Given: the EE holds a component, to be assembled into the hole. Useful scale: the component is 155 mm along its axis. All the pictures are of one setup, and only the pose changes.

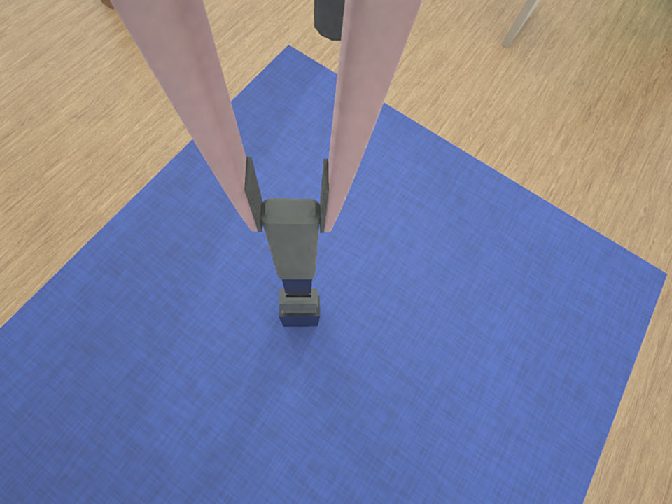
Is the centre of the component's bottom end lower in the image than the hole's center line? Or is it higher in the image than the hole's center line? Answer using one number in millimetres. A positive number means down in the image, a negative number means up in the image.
0.0
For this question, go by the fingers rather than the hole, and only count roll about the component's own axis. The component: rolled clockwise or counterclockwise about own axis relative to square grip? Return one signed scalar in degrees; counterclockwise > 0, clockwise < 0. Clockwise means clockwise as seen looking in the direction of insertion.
0
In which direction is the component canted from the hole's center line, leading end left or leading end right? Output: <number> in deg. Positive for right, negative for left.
0
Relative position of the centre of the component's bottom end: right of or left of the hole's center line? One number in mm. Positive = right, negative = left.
0.0

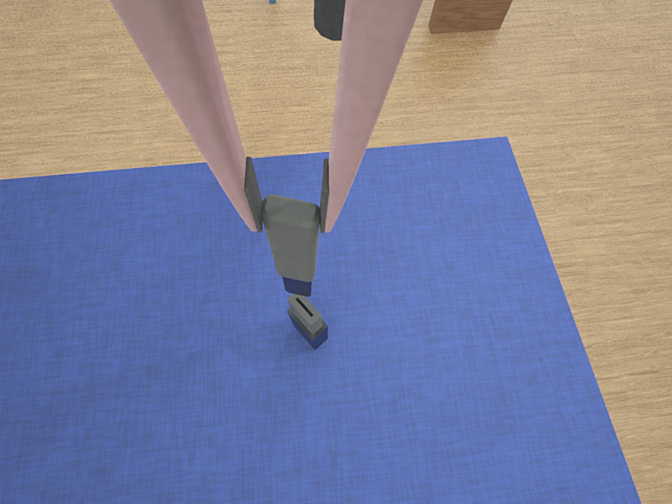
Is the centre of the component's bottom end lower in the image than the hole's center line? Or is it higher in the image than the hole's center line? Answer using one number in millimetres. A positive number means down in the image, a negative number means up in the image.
-4.4
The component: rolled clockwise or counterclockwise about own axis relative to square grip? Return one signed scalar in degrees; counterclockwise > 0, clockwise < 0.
-13
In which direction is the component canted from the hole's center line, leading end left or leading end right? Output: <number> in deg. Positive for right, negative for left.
-3
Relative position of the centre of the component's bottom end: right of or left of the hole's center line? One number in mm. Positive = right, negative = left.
-3.4

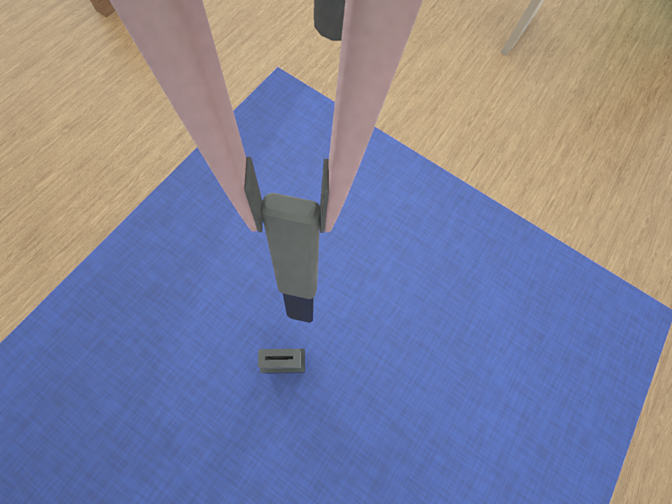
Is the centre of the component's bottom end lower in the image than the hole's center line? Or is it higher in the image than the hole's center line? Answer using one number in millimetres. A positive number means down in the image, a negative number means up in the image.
-27.6
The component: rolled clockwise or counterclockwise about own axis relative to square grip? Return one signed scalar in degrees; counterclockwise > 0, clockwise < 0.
-13
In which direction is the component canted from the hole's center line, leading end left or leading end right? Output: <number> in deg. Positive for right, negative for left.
1
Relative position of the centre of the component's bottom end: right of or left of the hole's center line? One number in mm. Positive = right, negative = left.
14.6

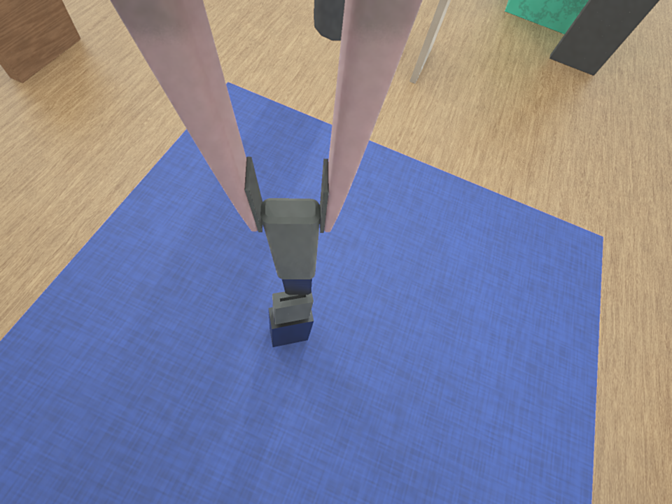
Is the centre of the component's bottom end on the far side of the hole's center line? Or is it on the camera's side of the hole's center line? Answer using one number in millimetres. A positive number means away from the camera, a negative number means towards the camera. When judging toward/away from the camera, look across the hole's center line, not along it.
2.9
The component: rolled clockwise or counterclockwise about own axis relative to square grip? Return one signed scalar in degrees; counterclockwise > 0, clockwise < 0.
0
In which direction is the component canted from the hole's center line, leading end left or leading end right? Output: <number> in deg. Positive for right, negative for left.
3
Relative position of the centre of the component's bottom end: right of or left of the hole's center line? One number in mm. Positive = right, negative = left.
3.9

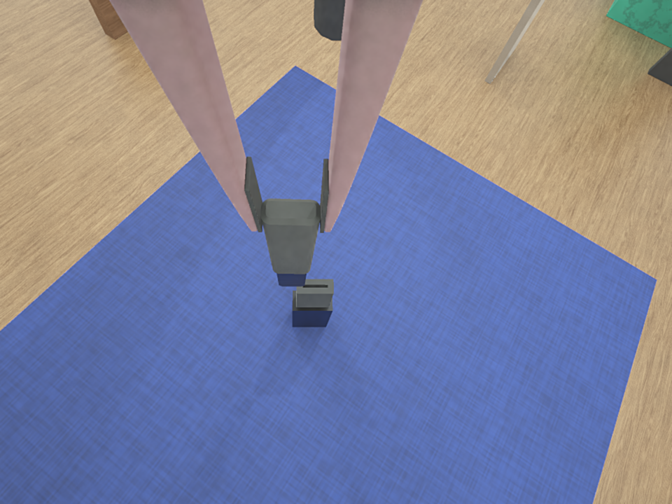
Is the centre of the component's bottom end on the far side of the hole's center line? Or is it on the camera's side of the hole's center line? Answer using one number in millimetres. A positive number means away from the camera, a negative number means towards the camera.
-5.2
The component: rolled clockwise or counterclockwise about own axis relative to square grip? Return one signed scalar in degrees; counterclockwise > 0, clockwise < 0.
0
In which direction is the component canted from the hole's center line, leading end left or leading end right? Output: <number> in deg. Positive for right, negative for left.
-1
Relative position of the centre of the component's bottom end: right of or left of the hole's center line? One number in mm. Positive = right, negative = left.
-18.7

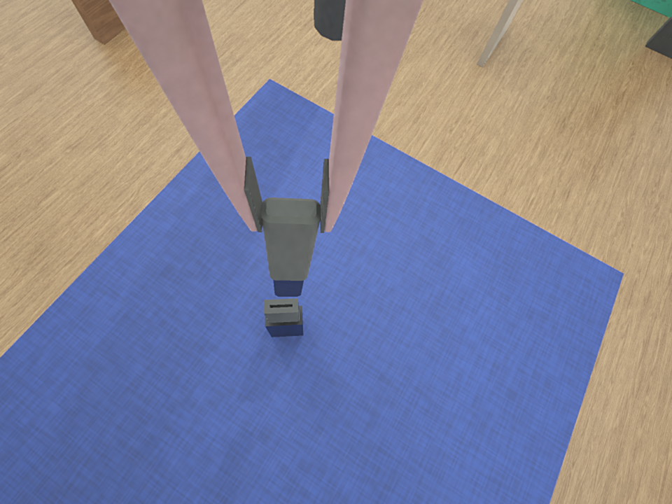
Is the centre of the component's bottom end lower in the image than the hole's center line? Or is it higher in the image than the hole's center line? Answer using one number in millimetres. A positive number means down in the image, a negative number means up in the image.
2.7
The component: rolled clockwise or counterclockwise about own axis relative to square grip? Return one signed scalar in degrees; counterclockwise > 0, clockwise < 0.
0
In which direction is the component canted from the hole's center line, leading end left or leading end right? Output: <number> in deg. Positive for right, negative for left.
-3
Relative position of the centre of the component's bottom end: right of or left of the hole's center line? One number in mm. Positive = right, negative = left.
8.4

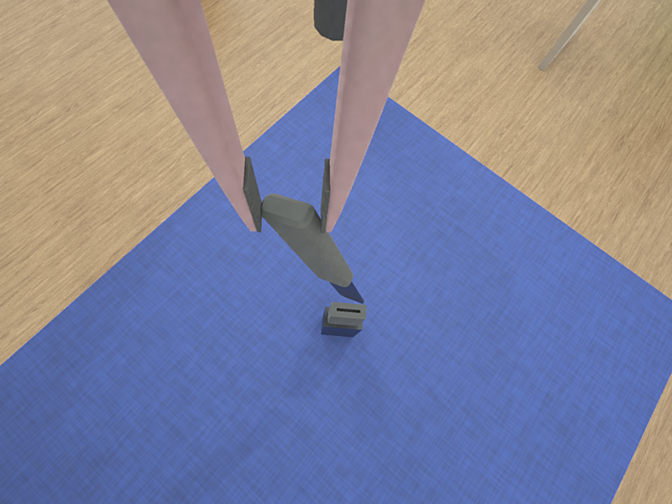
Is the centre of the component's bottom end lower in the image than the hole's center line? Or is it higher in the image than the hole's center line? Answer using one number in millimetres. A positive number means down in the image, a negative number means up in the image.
-2.2
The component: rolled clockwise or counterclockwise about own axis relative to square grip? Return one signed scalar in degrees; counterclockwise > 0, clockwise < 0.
-25
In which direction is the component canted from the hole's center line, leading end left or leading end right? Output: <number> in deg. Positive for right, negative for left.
17
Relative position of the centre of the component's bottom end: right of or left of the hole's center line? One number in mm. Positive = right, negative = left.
0.1
